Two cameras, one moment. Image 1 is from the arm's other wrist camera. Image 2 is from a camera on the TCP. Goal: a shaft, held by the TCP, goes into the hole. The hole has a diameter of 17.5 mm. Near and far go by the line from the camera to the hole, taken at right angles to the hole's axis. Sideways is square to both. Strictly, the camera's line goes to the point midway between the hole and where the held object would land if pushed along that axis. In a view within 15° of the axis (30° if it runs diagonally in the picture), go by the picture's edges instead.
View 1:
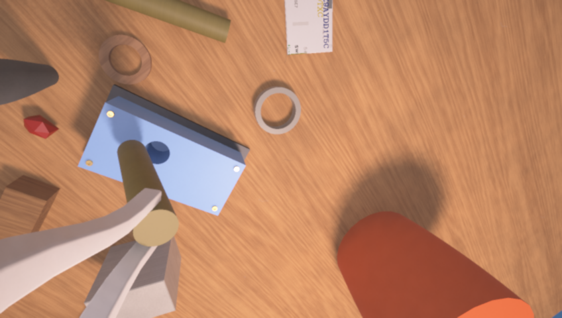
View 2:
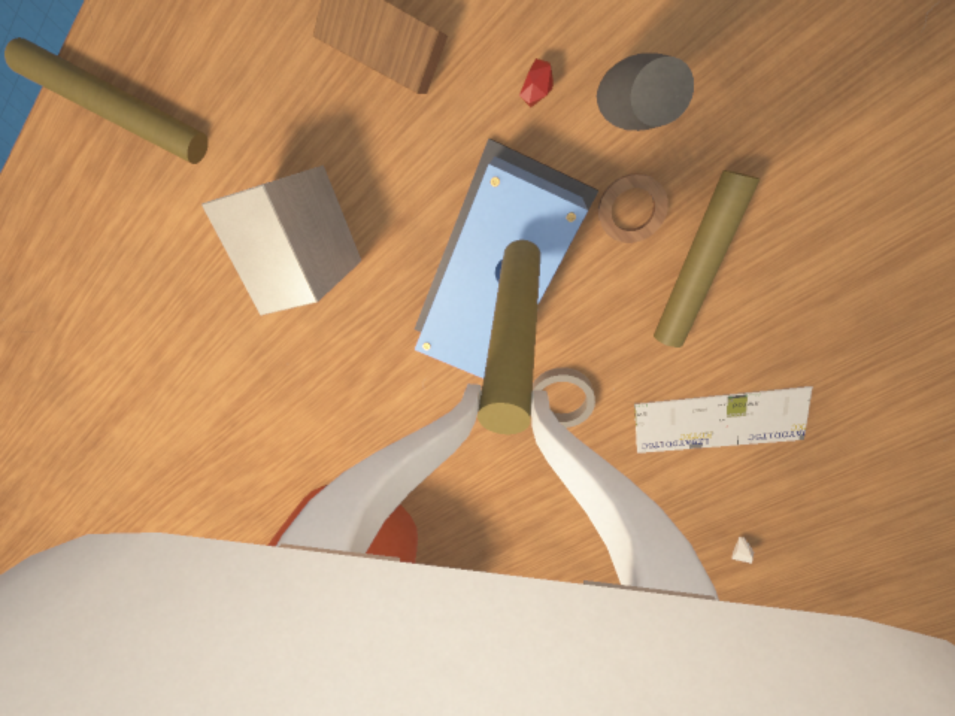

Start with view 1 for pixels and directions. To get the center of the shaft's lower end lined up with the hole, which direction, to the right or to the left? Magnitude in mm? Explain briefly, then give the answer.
Tip at [132, 152], hole at [156, 152]
Gap along the axis ≈ 13.8 mm
Pushed straight in, it lands at [136, 145]
Its miss has a component of 21.0 px to the left
Scale that way ≈ 1.55 px/mm
Offset = 21.0 / 1.55 = 13.5 mm
So: Right, 13.5 mm
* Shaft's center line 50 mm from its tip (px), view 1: [142, 184]
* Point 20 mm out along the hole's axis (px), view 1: [152, 162]
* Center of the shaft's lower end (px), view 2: [522, 255]
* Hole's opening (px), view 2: [512, 273]
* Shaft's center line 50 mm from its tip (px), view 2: [513, 332]
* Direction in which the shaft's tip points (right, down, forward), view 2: [0.13, -0.72, 0.68]
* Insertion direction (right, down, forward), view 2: [0.11, -0.49, 0.87]
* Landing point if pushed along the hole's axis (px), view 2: [522, 247]
